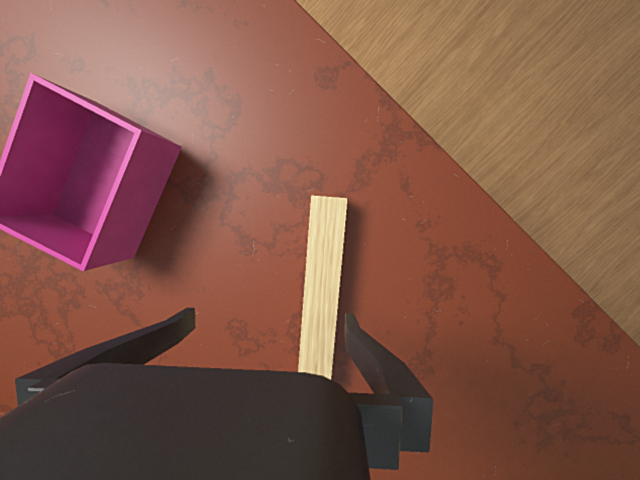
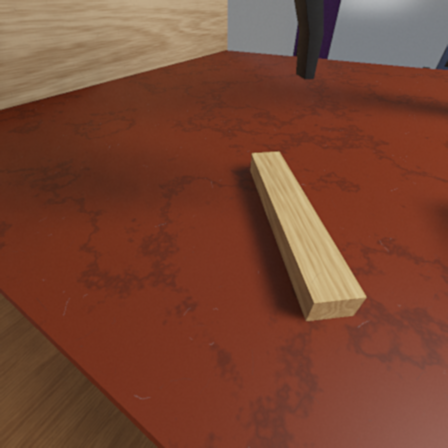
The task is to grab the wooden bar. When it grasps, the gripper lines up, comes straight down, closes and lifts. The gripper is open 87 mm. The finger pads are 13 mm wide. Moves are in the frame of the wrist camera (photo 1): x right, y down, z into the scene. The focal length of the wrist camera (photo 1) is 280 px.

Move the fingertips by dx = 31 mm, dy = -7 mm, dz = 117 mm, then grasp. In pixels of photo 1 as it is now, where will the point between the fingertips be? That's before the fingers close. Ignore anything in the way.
(321, 280)

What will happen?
It's held firmly, and lifts cleanly.
